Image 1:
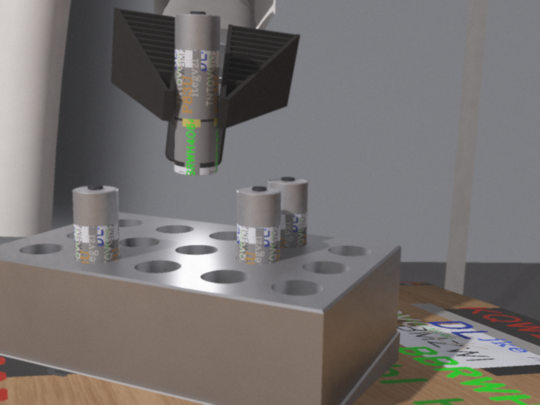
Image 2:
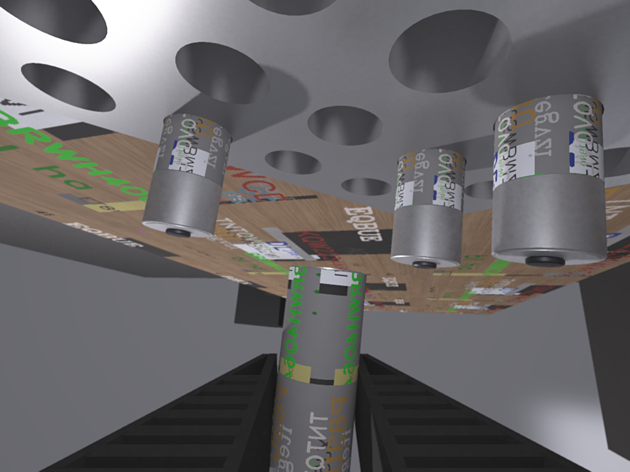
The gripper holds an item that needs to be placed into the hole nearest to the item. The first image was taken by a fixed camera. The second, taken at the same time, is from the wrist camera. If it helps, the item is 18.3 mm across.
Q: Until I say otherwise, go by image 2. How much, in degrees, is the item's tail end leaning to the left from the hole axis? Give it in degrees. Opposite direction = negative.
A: -1
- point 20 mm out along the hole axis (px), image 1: [196, 205]
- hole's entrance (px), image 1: [196, 249]
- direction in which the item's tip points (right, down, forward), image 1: [-0.03, 0.97, 0.24]
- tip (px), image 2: [328, 269]
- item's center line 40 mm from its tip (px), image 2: [310, 448]
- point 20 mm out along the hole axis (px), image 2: [336, 204]
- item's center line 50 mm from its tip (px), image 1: [197, 52]
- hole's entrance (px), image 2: [345, 127]
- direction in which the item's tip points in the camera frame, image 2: [0.11, -0.99, 0.13]

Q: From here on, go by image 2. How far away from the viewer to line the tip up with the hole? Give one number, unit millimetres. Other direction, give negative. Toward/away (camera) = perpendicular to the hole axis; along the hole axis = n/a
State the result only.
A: -3.0
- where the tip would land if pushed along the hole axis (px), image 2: [344, 133]
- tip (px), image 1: [196, 171]
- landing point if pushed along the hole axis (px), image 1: [196, 251]

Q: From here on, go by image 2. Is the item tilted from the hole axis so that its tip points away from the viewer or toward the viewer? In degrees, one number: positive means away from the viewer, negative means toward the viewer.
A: -3

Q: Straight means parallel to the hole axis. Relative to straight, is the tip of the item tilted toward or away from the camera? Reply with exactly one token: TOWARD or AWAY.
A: TOWARD
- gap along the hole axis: 35.3 mm
